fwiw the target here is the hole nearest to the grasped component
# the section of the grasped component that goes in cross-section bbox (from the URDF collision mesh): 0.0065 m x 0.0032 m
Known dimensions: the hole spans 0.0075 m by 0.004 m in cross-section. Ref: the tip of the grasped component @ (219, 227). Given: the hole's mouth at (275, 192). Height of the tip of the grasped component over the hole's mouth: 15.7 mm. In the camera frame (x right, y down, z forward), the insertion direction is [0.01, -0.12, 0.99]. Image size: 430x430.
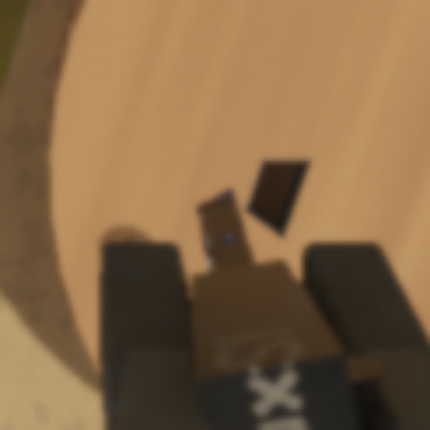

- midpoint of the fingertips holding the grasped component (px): (239, 303)
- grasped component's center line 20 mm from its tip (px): (245, 321)
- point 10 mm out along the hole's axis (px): (291, 233)
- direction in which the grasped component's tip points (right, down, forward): [0.02, -0.08, 1.00]
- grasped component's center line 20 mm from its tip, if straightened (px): (248, 335)
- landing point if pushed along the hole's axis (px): (202, 163)
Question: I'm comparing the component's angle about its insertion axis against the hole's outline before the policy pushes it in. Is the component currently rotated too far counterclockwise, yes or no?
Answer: Yes.
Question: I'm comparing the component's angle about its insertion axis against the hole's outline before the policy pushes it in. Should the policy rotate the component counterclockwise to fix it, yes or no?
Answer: No.
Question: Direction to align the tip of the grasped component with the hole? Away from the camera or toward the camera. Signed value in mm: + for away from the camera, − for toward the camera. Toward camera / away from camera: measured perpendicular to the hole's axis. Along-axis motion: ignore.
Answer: 5
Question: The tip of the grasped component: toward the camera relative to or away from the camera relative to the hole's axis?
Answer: toward
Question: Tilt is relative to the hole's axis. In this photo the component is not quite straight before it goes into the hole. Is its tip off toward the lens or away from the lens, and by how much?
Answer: Away from the lens, 3°
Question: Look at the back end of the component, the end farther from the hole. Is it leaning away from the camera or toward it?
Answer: Toward it
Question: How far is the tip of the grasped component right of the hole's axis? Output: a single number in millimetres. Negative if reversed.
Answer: -5
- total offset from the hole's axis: 7 mm
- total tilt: 3°
